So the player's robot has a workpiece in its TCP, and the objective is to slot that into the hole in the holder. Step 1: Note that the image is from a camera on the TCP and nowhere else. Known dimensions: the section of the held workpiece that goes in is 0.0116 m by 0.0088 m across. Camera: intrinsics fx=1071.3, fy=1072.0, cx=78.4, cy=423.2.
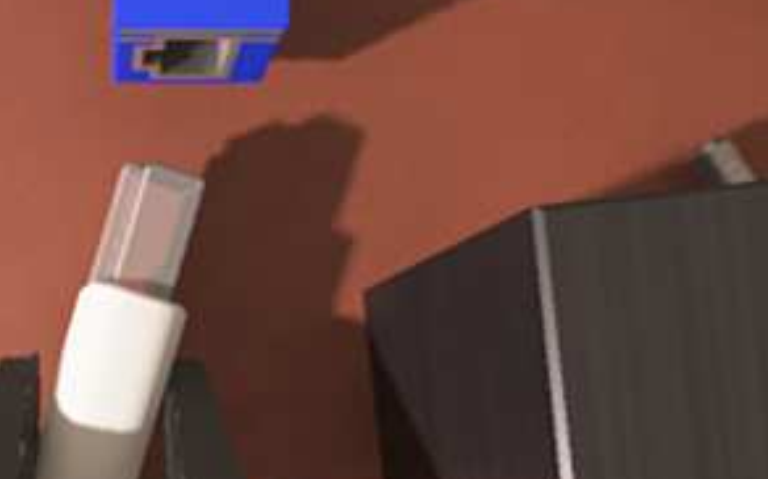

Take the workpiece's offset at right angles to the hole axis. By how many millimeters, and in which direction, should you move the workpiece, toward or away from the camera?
5.4 mm toward the camera
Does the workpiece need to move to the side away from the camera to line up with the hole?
No
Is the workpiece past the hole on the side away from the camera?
Yes
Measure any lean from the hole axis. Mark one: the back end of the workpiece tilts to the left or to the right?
left
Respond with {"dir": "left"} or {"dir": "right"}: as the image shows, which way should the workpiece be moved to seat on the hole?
{"dir": "right"}
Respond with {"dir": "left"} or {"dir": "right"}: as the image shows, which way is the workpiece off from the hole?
{"dir": "left"}
